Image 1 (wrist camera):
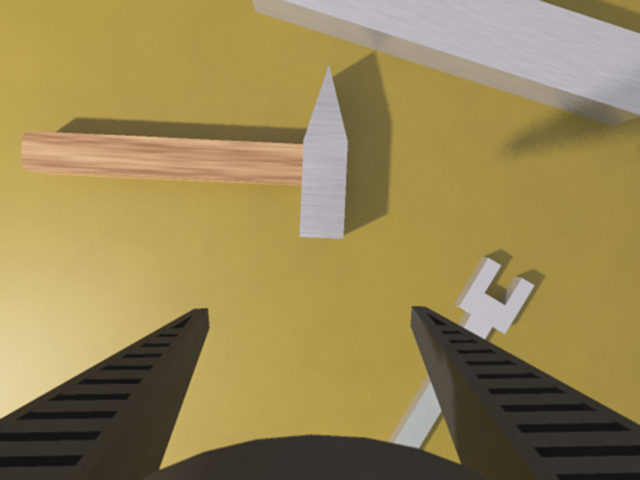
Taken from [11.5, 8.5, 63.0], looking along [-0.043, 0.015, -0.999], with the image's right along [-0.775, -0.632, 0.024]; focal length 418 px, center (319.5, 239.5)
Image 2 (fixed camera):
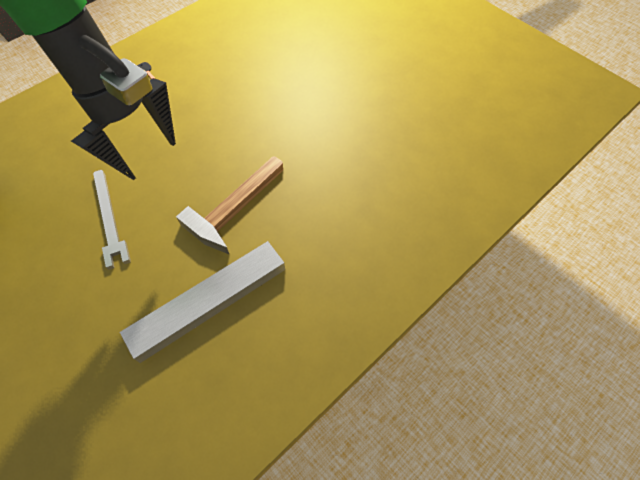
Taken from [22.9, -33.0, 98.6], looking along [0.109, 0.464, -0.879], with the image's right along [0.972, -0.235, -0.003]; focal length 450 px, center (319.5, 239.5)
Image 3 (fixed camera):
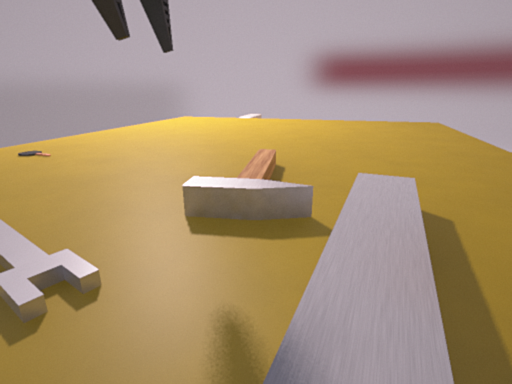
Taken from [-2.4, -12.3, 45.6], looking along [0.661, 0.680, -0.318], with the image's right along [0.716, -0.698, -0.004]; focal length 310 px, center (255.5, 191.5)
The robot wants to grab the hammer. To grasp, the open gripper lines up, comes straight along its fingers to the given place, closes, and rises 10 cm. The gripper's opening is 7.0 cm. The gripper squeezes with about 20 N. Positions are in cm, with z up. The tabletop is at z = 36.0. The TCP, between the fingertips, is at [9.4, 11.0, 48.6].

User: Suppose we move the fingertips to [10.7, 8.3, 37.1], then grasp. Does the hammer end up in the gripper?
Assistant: Yes.
